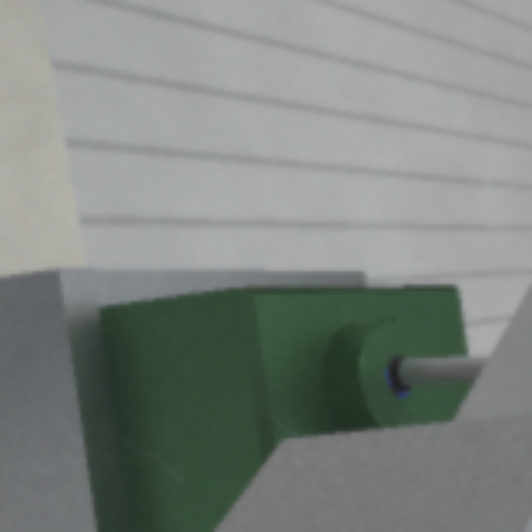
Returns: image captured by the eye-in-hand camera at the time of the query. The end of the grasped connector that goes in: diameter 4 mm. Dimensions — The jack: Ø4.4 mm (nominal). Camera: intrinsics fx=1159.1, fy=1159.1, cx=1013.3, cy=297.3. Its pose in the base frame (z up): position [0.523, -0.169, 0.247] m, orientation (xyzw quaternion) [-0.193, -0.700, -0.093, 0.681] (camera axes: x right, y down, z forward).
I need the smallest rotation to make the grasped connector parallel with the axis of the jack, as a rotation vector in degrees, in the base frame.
[4, -4, 0]
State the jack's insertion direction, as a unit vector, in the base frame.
[0.00, 0.00, -1.00]
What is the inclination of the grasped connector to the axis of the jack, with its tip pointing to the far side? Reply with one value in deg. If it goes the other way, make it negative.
2
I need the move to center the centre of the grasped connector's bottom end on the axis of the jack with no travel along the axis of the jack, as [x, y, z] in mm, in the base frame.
[0.8, 0.2, 0.0]
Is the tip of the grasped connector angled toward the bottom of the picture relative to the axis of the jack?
No
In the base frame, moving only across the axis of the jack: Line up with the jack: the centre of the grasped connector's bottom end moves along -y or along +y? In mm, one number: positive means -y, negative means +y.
-0.2
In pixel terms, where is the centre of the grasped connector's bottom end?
(403, 372)
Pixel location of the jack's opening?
(399, 376)
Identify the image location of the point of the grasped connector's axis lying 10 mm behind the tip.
(466, 369)
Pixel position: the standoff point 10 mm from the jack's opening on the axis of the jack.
(463, 367)
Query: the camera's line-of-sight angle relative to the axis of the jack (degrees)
59°
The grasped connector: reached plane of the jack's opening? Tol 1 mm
Yes
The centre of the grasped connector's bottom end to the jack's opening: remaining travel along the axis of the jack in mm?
0.3 mm
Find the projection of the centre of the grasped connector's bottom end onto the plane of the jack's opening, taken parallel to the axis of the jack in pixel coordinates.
(401, 372)
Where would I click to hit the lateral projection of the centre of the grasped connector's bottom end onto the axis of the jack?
(401, 376)
